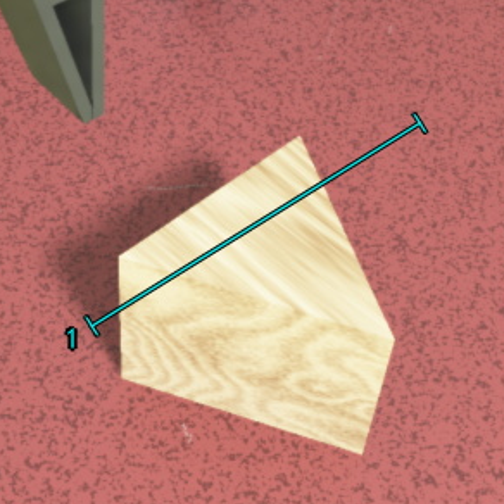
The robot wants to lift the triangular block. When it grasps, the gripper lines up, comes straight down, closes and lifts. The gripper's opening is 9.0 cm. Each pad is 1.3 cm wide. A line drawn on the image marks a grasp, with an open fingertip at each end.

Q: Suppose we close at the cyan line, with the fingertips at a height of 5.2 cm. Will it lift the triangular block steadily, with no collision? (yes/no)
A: no
